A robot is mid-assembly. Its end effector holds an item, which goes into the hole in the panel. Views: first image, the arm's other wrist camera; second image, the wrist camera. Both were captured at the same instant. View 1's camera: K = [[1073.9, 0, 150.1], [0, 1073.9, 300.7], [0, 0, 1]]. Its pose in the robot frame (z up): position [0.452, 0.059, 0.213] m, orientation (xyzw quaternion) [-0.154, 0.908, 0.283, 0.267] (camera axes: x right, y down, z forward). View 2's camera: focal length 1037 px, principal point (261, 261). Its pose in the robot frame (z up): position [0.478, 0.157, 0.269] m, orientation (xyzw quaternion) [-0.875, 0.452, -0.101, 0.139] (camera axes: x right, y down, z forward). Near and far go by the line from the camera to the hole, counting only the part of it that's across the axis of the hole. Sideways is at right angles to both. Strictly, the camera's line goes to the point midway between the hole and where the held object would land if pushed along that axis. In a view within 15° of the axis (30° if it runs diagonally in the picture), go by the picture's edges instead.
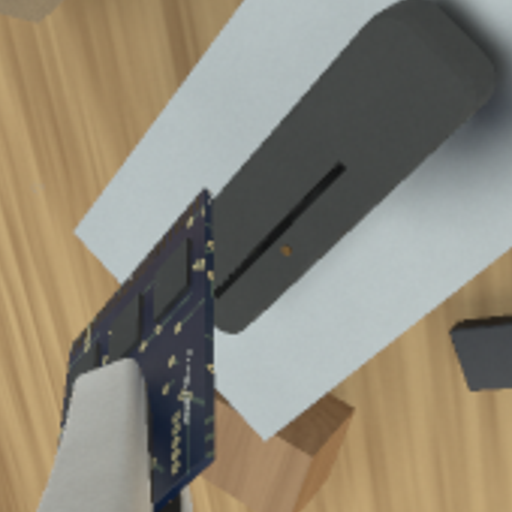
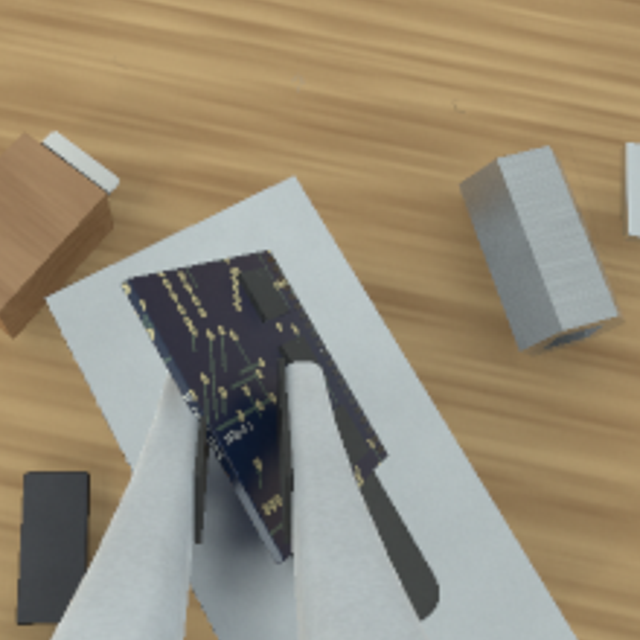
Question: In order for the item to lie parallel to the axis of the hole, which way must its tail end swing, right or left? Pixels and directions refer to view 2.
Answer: right
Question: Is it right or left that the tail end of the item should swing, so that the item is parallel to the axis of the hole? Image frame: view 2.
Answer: right
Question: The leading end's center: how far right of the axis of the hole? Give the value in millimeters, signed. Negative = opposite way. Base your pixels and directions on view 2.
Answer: 8
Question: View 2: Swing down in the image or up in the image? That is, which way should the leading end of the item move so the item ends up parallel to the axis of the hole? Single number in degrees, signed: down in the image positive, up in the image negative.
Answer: 23
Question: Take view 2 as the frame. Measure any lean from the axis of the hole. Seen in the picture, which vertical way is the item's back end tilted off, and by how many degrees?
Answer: Down, 23°
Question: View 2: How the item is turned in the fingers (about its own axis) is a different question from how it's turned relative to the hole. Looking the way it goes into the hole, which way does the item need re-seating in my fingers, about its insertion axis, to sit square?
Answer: Clockwise
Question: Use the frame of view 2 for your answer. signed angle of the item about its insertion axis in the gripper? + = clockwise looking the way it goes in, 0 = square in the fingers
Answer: -33°
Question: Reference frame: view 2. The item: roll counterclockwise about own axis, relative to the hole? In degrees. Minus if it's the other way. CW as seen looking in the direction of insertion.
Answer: -1
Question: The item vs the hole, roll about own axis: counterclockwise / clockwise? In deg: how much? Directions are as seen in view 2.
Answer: 1 degree clockwise
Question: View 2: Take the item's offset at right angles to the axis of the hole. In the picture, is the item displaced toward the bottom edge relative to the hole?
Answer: No
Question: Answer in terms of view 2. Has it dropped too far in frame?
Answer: No
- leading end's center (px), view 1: (136, 272)
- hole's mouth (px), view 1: (273, 235)
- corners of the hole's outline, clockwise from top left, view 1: (338, 160), (346, 168), (217, 299), (211, 292)
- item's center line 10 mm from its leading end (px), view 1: (134, 312)
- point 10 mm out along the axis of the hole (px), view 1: (247, 256)
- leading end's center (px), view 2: (325, 353)
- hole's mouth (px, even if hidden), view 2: (272, 419)
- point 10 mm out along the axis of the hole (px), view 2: (275, 410)
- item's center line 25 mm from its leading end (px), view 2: (278, 378)
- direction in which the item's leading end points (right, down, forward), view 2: [0.37, -0.08, 0.93]
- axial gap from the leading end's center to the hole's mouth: 33 mm
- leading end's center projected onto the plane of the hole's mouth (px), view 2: (308, 391)
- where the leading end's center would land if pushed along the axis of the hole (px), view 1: (234, 203)
